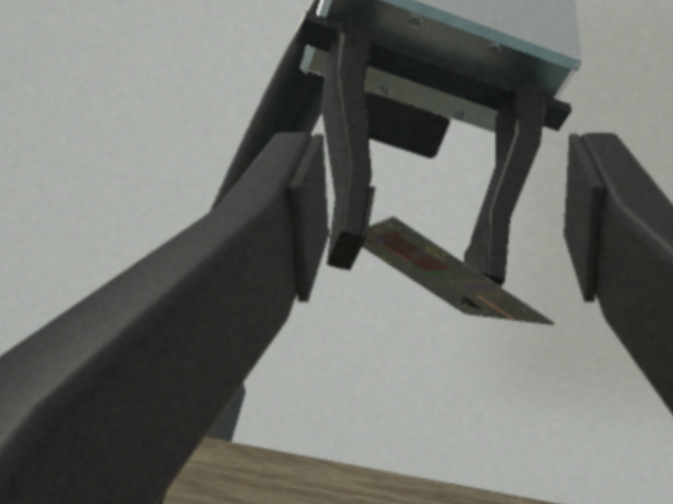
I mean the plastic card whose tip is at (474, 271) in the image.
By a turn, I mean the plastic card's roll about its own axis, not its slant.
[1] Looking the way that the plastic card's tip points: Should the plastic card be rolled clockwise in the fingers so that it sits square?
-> yes

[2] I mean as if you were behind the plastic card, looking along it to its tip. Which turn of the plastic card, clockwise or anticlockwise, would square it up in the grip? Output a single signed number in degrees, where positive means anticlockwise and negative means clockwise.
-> -17

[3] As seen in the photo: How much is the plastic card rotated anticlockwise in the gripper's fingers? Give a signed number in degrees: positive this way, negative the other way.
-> -17
